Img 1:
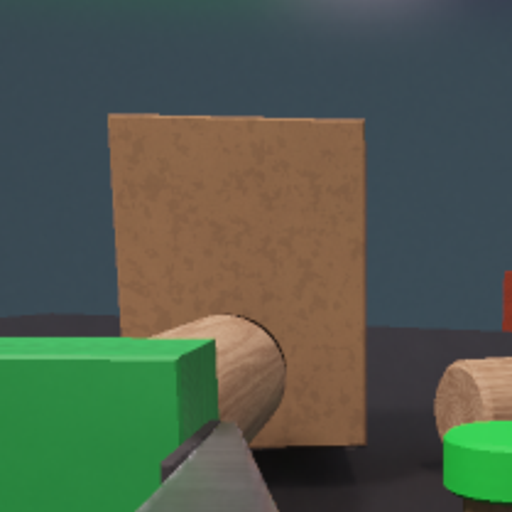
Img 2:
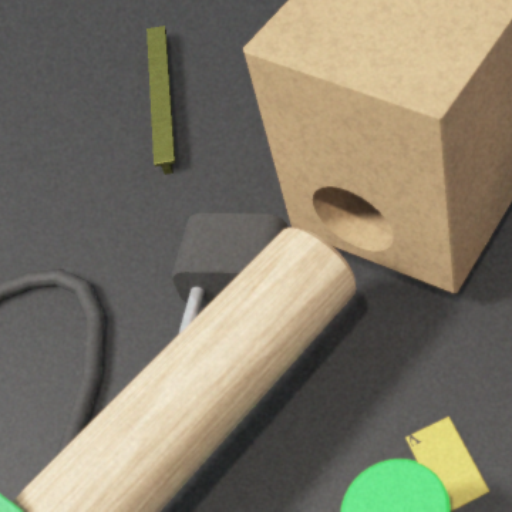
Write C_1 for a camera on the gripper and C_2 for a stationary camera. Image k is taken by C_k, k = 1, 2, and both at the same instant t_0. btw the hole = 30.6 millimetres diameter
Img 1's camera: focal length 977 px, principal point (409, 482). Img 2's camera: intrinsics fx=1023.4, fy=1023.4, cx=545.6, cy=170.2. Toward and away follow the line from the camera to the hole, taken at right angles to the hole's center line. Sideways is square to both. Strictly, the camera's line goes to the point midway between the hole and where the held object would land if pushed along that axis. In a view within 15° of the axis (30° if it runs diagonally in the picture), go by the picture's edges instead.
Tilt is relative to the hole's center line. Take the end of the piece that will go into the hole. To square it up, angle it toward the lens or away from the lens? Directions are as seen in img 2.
Away from the lens
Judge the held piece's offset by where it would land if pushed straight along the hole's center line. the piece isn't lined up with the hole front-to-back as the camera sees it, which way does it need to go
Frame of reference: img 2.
back, away from the camera
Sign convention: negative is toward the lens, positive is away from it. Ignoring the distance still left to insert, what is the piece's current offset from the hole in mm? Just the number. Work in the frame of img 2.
-1.3
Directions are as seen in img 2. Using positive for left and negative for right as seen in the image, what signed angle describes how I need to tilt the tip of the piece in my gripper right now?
7.1°
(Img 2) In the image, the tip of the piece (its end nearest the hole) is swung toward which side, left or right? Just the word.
right
